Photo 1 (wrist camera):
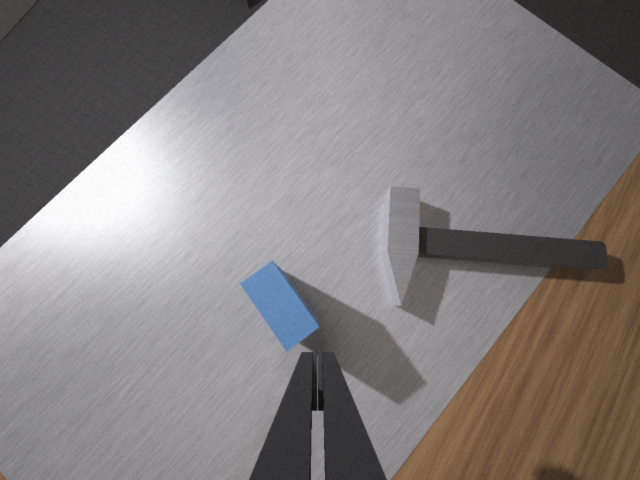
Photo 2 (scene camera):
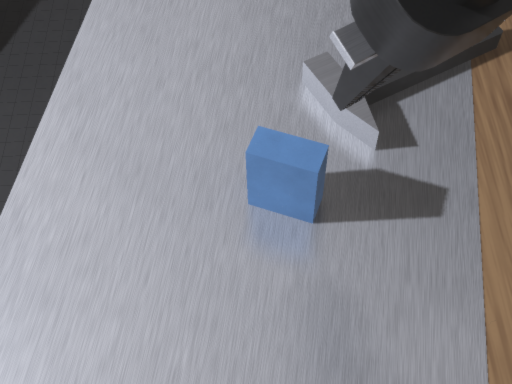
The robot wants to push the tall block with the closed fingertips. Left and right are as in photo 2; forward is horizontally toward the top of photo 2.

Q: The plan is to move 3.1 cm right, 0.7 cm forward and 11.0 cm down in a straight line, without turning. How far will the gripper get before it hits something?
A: All the way
